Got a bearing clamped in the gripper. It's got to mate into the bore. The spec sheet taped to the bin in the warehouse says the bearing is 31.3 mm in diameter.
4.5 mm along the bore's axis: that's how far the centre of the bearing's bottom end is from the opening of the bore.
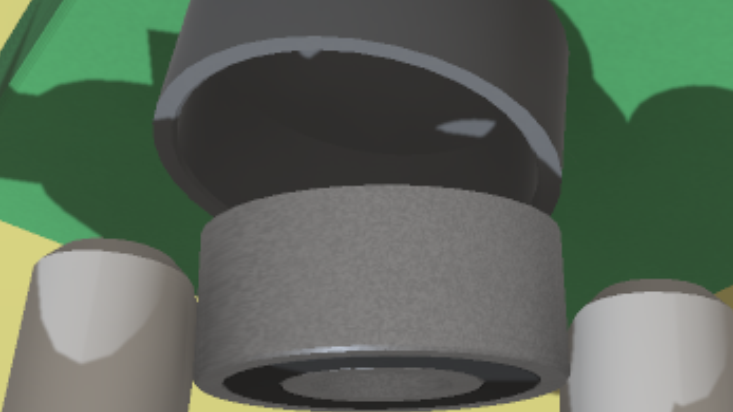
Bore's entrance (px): [355, 168]
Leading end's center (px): [381, 241]
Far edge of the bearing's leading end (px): [365, 284]
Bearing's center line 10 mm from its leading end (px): [381, 357]
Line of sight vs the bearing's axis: 74°
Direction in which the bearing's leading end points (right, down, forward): [-0.01, -0.91, 0.42]
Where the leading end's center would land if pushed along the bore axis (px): [388, 197]
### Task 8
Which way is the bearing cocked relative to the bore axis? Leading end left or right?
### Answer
Left
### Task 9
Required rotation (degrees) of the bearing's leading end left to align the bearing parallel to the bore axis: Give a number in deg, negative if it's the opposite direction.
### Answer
-9
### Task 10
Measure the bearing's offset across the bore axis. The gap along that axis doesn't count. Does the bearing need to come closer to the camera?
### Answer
Yes.
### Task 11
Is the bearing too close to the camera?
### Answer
No.
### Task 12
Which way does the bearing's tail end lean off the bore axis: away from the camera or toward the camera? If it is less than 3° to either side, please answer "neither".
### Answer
Away
